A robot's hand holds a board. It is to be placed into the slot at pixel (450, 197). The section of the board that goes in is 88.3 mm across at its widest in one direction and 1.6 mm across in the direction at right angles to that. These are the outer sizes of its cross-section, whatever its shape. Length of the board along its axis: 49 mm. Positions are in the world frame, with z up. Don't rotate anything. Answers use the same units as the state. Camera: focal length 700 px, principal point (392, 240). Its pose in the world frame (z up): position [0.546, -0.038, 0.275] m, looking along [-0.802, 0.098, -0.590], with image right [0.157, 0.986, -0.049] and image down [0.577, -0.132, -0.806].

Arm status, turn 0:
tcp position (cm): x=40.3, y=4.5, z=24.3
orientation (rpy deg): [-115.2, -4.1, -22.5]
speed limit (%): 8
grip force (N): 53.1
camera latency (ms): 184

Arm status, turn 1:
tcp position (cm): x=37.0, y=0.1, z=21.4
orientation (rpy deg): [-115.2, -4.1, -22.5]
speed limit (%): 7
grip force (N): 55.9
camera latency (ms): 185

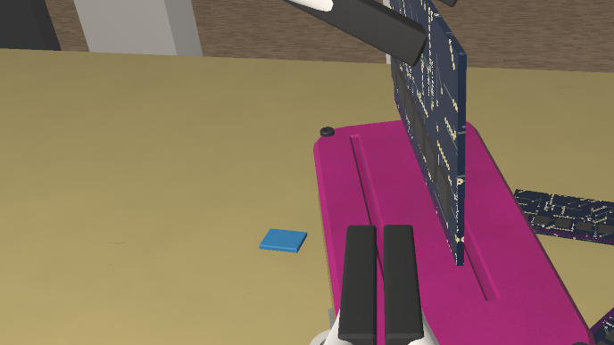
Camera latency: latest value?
185 ms
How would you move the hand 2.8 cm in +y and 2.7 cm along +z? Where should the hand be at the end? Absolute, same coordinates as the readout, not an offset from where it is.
x=37.0, y=2.9, z=24.1
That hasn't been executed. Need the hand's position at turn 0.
x=40.3, y=4.5, z=24.3
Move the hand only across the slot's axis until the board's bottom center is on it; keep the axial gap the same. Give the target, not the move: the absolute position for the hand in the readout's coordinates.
x=36.9, y=0.9, z=21.4
